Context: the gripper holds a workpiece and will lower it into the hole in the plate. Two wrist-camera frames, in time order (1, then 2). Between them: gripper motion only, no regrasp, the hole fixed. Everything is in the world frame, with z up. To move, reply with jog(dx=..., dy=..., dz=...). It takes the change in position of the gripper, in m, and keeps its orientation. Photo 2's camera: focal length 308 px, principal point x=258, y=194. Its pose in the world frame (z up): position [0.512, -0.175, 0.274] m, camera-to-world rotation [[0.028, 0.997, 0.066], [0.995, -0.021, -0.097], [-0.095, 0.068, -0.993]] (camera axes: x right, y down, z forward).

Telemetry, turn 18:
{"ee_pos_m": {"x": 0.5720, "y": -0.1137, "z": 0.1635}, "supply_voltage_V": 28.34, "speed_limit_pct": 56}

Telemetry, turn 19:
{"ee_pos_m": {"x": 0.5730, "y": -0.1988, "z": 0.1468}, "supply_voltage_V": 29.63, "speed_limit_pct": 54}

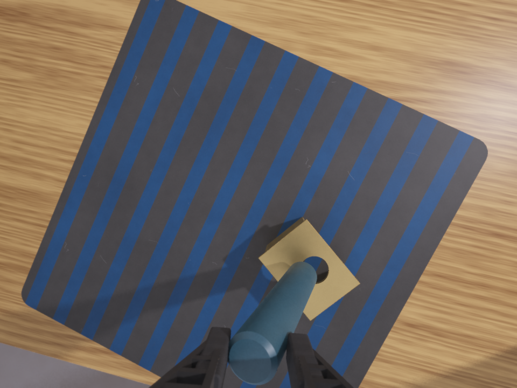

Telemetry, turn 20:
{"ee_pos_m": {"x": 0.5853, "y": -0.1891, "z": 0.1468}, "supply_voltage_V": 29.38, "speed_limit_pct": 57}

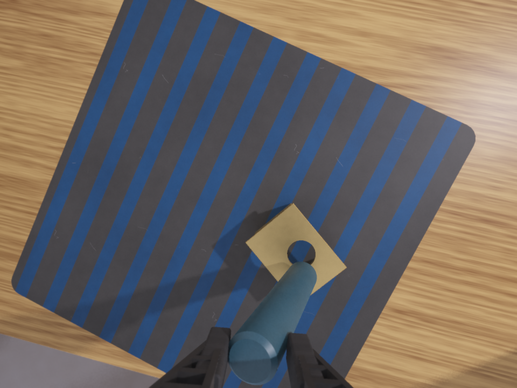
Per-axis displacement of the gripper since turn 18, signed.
{"x": 0.0133, "y": -0.0754, "z": -0.0167}
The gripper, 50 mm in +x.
jog(dx=0.0500, dy=0.0000, dz=0.0000)
